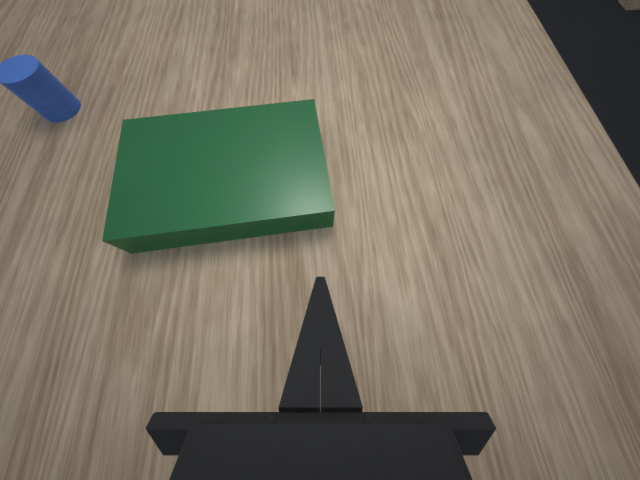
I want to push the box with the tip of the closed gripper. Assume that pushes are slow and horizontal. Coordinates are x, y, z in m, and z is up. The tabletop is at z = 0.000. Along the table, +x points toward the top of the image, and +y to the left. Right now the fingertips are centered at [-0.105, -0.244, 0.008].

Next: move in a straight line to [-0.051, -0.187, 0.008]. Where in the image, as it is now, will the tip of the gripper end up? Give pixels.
[247, 211]

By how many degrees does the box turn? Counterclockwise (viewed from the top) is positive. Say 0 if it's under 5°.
0
